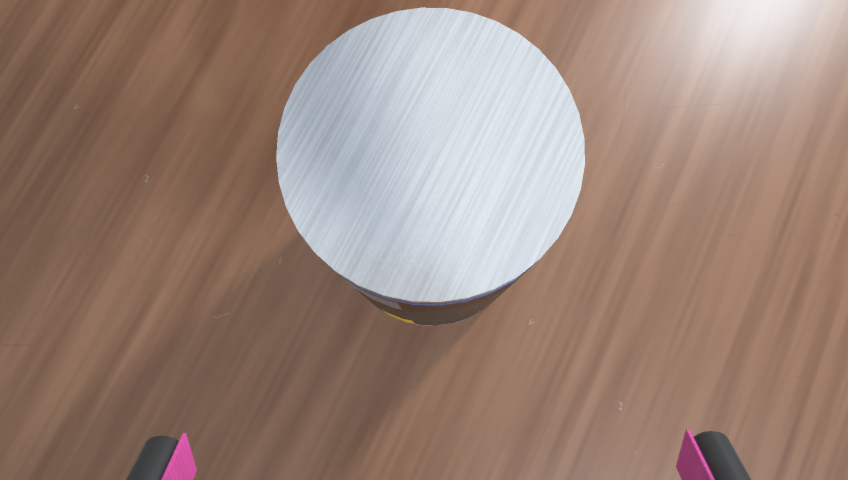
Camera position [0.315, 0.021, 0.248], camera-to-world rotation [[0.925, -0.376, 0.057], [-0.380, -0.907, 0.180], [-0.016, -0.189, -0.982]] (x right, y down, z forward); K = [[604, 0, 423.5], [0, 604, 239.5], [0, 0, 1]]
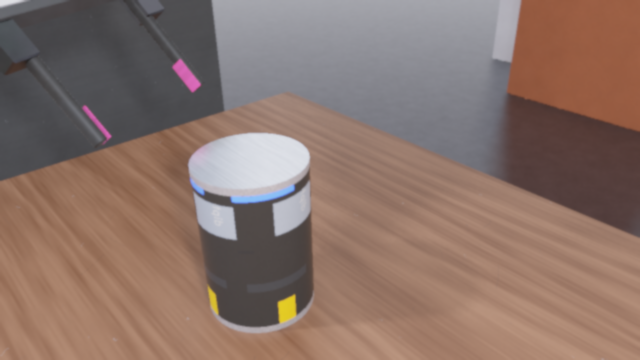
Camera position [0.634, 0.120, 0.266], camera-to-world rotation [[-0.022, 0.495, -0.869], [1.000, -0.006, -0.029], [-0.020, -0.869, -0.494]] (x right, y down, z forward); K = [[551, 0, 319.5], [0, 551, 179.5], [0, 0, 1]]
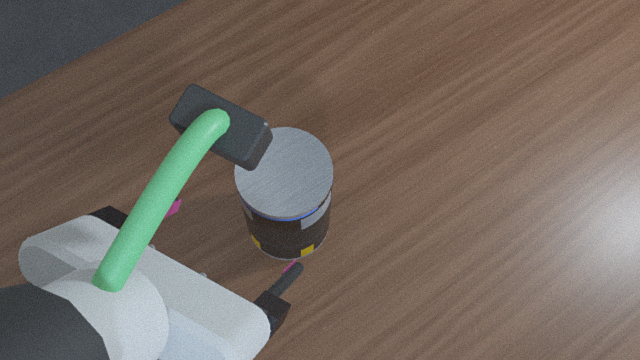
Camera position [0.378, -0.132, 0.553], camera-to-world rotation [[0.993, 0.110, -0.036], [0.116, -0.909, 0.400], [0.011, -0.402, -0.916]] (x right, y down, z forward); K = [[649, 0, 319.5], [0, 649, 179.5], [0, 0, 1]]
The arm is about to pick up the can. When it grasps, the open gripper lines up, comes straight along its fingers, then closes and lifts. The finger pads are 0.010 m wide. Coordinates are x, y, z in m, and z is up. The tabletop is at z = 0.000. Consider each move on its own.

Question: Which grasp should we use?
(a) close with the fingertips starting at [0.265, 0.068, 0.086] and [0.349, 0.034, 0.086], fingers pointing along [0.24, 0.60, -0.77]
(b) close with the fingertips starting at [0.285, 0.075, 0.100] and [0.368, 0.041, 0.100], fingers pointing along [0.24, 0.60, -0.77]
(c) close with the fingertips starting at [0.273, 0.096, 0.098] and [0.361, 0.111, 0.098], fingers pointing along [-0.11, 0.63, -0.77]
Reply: (b)

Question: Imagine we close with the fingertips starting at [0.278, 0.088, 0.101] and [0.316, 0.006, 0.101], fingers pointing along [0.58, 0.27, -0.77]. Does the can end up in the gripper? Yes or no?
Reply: No

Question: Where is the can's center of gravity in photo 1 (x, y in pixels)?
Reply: [431, 204]

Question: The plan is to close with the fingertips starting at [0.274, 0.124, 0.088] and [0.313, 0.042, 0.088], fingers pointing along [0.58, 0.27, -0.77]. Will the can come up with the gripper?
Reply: No

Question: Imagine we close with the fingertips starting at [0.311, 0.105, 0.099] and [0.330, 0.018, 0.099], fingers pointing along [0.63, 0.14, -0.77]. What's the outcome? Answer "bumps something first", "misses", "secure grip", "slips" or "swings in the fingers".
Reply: secure grip
